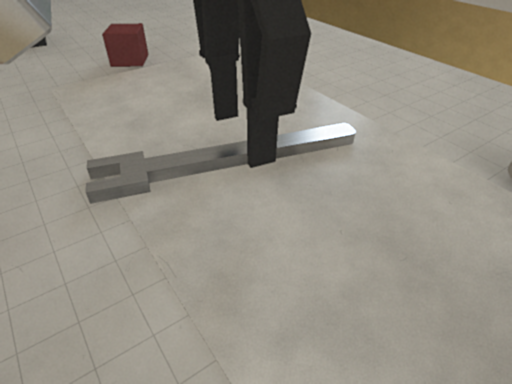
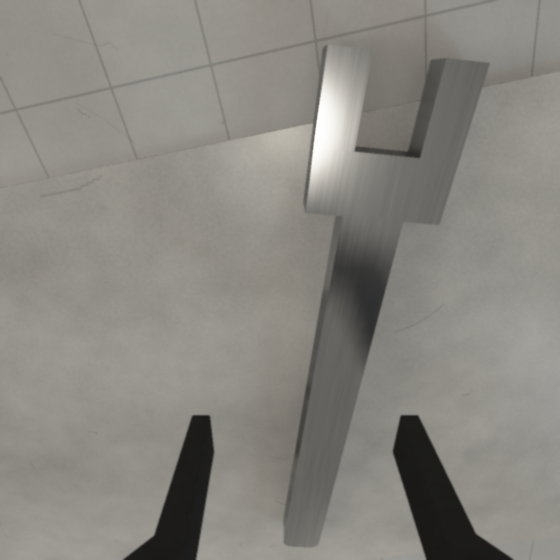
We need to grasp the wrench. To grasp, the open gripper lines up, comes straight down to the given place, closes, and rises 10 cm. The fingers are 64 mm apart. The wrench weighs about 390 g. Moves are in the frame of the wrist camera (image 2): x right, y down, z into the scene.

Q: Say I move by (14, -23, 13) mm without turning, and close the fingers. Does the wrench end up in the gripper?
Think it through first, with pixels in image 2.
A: Open fingertips: (254, 361) and (421, 361)
Their height above the table: 5 mm
Way in: clear.
The fingers overlap it by 5 mm from their tips.
Width at the pads: 19 mm
Once gripped, the pads press on it head-on.
Weight: about 390 g
Center of mass: (337, 359), 1 mm horizontally from the middle of where it's gripped
The pads can hold that.
Answer: Yes.

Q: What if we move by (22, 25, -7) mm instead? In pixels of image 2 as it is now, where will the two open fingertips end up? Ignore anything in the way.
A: (276, 519) and (470, 518)
